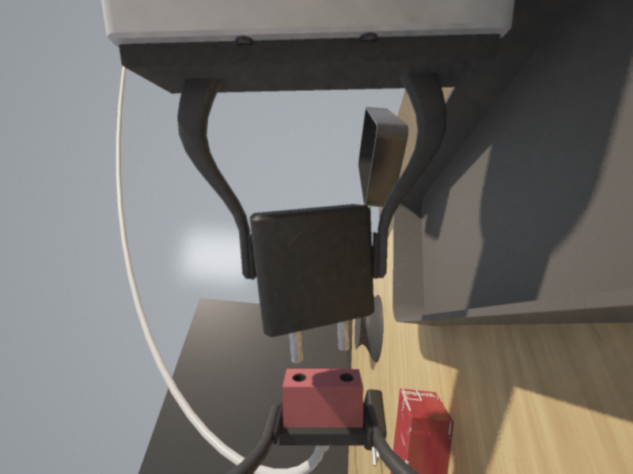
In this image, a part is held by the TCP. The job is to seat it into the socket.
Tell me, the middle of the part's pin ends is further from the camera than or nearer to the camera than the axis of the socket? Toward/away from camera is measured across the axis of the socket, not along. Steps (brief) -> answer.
Tip at (321, 354), socket at (323, 377)
Gap along the axis ≈ 11.0 mm
Pushed straight in, it lands at (321, 381)
Its miss has a component of 3.9 px nearer to the camera
Scale that way ≈ 1.58 px/mm
Offset = 3.9 / 1.58 = 2.5 mm
=> nearer
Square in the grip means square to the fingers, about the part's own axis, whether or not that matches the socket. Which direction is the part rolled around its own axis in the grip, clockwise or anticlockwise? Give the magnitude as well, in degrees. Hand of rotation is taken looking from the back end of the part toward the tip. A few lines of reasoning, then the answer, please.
Across its tip, its midline runs from (291, 361) to (348, 347)
Square in the fingers, that would run from (291, 355) to (351, 352)
So it's rolled about 18° anticlockwise
=> 18 degrees anticlockwise
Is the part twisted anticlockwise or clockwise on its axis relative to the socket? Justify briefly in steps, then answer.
Across its tip, its midline runs from (291, 361) to (348, 347)
Matched to the socket, that would run from (291, 356) to (351, 352)
So it's rolled about 17° anticlockwise
=> anticlockwise
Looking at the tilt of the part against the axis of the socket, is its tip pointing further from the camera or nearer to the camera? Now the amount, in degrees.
5 degrees further
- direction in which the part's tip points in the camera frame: [0.07, 0.98, 0.17]
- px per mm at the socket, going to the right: 2.5
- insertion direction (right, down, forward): [0.00, 1.00, 0.08]
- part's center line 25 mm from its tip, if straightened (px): (321, 291)
